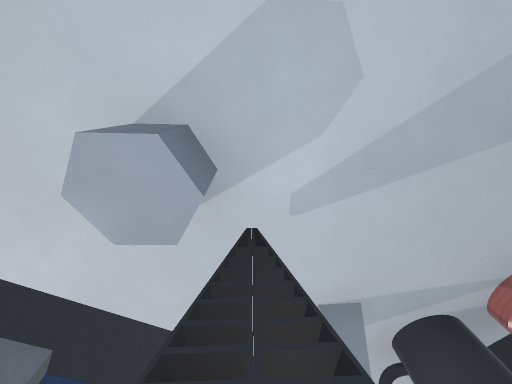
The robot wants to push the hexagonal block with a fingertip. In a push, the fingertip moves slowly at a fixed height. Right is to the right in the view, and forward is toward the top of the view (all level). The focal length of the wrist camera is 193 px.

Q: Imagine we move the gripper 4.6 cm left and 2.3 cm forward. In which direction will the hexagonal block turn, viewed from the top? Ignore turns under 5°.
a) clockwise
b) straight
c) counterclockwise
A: a
